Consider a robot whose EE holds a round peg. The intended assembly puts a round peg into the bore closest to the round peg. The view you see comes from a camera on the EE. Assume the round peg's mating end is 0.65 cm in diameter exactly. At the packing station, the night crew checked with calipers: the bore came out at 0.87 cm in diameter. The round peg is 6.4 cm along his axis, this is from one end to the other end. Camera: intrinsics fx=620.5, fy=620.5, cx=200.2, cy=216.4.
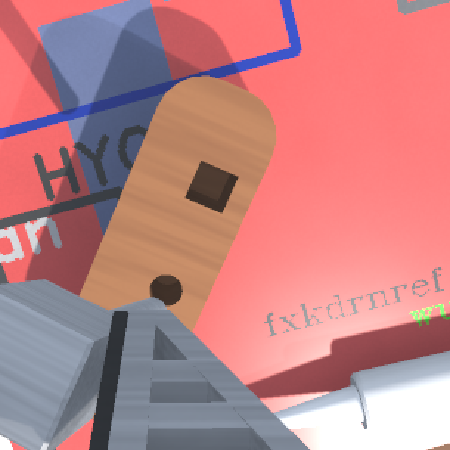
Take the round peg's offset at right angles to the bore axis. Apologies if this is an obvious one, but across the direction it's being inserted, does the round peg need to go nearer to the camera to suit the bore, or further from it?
further
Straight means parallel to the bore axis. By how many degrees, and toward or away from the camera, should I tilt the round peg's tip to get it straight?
13 degrees, toward the camera.
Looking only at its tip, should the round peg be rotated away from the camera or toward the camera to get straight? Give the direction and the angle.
Toward the camera, 13°
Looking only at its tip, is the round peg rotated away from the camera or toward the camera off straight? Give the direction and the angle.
Away from the camera, 13°
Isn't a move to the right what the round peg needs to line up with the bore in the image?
Yes
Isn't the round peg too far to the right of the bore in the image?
No
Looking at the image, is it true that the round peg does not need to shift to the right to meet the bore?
No
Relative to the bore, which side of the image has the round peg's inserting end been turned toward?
Right
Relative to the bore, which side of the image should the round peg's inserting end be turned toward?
Left
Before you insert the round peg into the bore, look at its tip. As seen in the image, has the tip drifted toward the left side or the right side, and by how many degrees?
The right side, 13 degrees
